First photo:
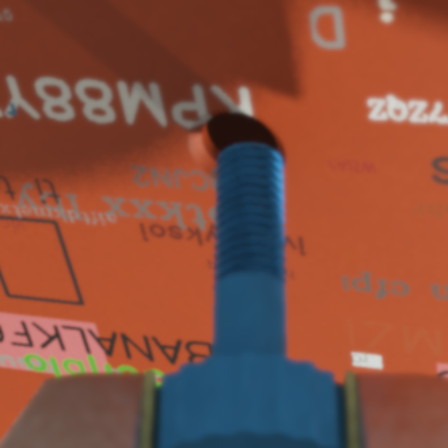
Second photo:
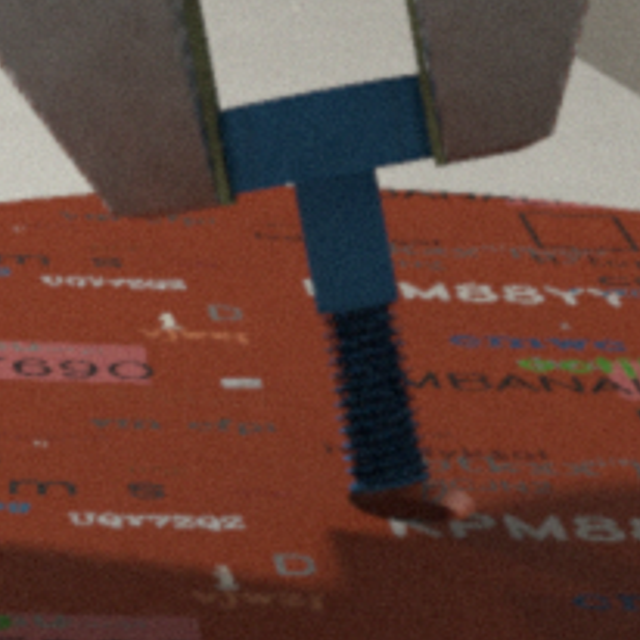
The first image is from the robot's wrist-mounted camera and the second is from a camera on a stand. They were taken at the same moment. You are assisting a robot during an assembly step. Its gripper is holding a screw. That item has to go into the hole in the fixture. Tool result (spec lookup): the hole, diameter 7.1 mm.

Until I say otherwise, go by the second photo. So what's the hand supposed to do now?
Swing the screw's back end 14.7 degrees right and 13.5 degrees to the near side, pivoting on its tip. Move the screw 1.5 mm right. Then slide it straight in.
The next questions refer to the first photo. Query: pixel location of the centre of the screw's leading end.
(249, 160)
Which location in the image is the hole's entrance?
(236, 149)
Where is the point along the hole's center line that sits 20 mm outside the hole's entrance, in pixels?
(165, 318)
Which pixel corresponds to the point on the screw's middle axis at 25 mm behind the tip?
(249, 435)
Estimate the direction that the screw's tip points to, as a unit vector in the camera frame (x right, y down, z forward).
[0.00, -0.80, 0.59]
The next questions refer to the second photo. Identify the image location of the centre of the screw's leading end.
(391, 485)
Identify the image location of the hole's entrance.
(411, 501)
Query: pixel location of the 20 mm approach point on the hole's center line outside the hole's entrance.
(433, 223)
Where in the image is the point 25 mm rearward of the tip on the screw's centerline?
(325, 129)
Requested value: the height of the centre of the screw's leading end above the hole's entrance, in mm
1.1 mm
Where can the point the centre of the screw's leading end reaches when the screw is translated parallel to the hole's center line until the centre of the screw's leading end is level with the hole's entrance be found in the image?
(390, 500)
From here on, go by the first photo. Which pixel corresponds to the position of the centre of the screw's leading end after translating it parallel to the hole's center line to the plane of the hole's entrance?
(252, 153)
